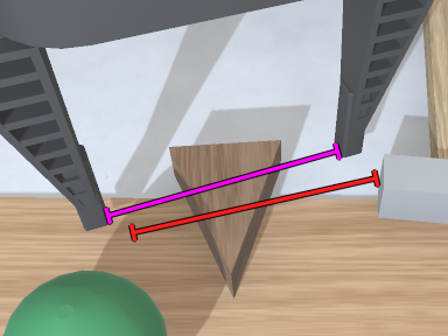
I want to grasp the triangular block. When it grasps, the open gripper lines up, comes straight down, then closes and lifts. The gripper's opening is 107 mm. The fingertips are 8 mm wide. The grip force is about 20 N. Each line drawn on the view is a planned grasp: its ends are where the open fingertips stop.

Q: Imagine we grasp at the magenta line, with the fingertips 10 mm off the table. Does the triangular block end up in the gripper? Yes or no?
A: Yes
